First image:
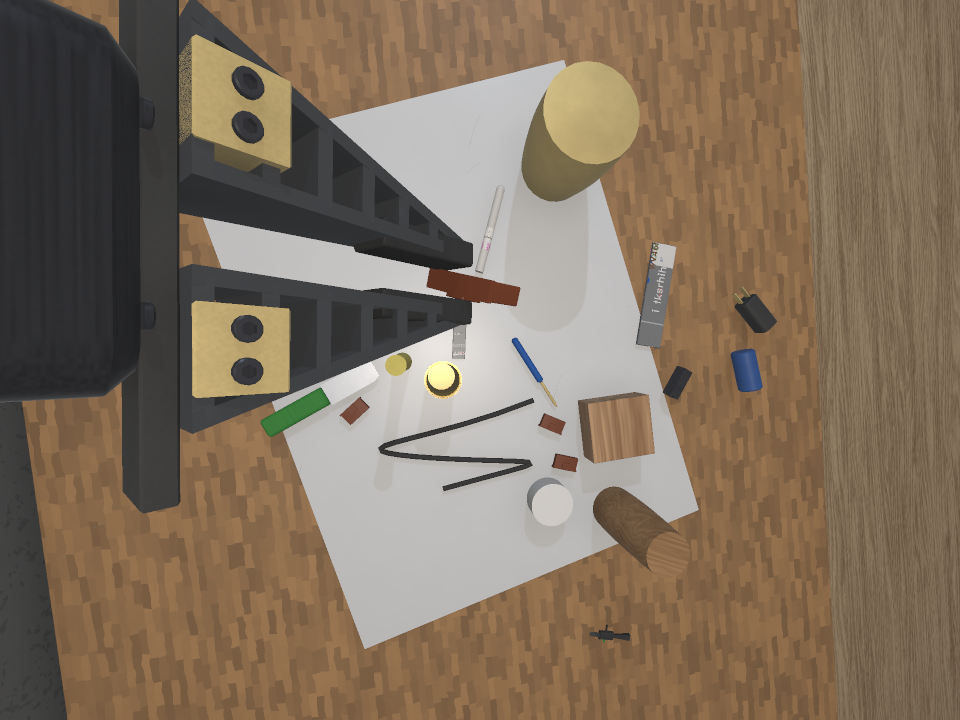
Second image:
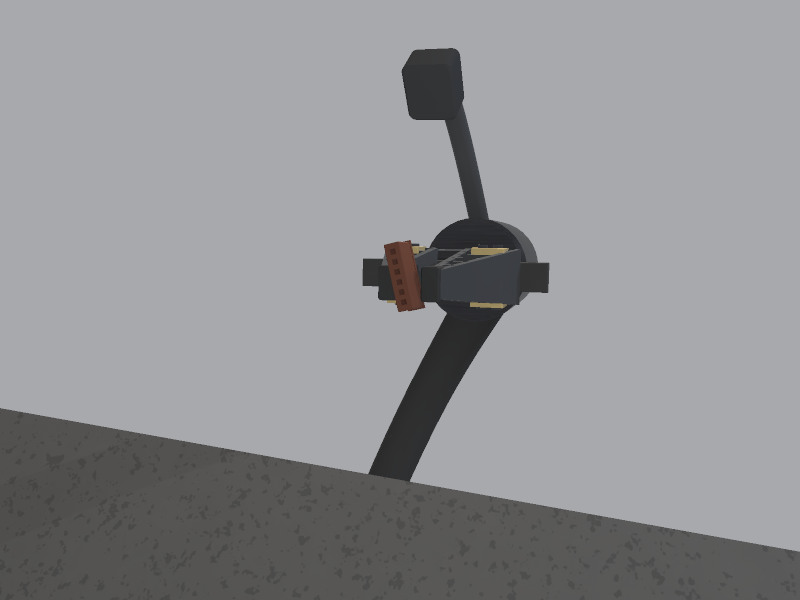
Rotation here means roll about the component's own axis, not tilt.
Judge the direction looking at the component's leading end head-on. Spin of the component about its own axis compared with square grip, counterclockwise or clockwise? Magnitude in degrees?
Counterclockwise, 14°
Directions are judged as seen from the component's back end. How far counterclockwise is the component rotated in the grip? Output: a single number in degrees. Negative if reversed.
-14
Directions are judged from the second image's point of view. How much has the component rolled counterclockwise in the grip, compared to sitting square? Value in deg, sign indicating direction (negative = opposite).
+14
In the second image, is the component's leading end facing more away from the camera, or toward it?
Toward
